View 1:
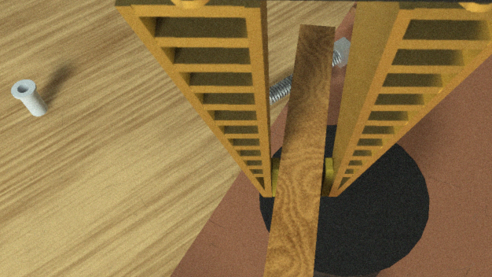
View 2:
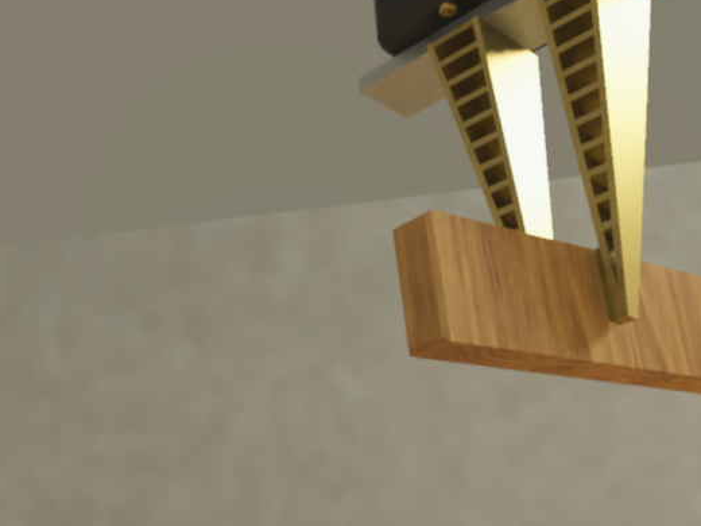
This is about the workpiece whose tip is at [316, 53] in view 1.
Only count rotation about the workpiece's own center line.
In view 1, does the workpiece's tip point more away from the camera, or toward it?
Away

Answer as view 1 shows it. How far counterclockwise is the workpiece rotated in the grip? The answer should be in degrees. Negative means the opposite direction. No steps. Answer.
1.3
